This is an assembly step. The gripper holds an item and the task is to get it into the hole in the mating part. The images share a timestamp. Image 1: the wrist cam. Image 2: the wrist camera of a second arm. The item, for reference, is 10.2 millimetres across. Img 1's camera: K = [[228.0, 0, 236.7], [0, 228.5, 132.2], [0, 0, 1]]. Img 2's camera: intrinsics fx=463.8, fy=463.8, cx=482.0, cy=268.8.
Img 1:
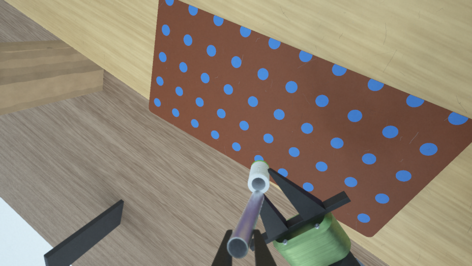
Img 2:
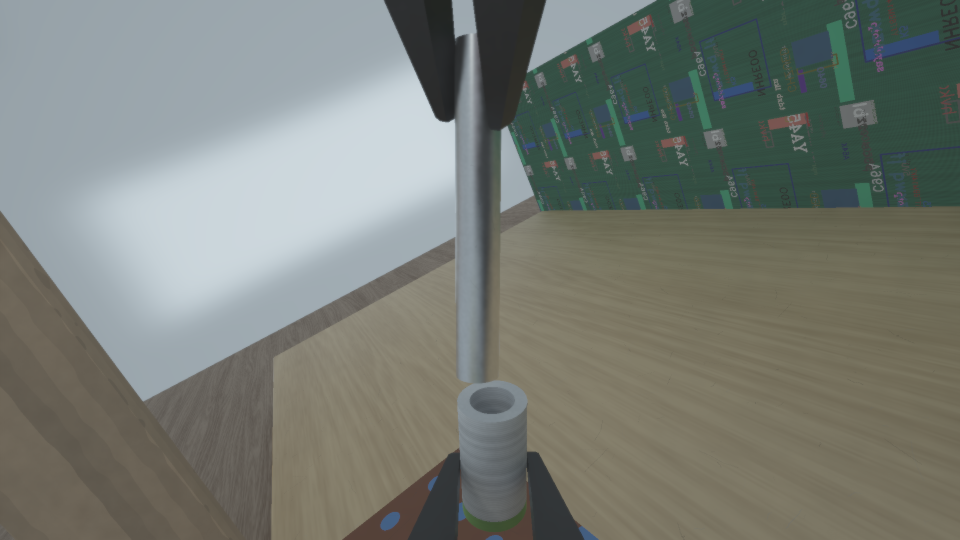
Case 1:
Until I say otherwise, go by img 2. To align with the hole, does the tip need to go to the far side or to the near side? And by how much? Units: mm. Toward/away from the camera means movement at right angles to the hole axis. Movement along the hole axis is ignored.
4.6 mm to the far side

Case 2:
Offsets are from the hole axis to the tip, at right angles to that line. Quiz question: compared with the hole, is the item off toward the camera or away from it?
Toward it

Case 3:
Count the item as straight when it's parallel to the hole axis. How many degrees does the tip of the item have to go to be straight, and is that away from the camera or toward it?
11°, away from the camera

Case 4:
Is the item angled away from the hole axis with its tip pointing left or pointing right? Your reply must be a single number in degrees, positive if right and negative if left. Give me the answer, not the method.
-2

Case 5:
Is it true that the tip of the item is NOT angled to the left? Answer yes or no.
no
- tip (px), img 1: (257,196)
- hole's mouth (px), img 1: (258,184)
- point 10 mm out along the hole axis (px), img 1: (257,189)
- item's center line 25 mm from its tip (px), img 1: (253,208)
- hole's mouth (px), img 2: (492,399)
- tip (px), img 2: (477,374)
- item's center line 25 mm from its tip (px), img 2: (477,270)
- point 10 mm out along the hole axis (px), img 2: (491,365)
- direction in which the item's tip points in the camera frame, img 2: [0.00, 0.99, 0.16]
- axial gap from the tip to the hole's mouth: 10.4 mm
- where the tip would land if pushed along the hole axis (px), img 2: (478,411)
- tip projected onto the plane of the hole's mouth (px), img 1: (258,190)

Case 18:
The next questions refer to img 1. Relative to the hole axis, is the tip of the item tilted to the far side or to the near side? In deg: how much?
9 deg to the far side

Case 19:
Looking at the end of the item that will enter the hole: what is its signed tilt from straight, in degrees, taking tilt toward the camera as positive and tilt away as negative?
-9°
